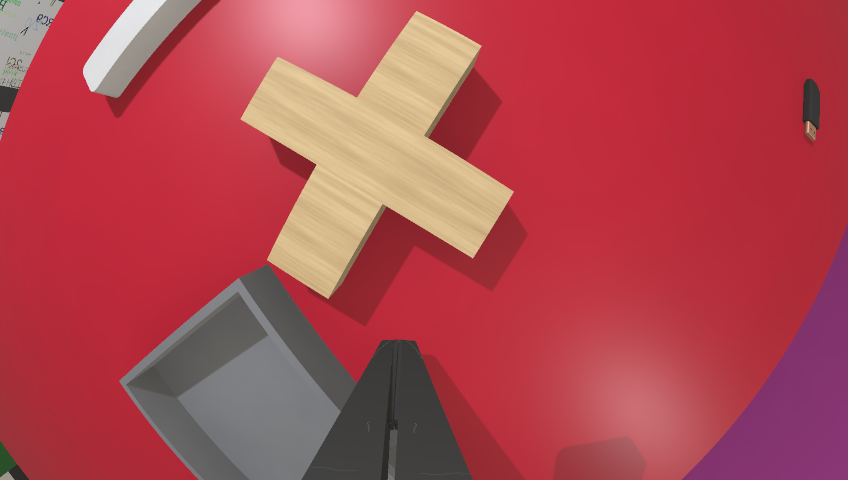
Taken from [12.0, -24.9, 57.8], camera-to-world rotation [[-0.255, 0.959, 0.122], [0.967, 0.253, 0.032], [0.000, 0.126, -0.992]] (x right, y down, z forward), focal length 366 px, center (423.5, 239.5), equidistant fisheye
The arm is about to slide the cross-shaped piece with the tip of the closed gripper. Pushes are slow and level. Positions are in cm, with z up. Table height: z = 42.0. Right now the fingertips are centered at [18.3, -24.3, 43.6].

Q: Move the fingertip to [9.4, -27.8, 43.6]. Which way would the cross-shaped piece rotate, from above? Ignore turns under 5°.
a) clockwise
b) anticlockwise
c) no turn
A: c
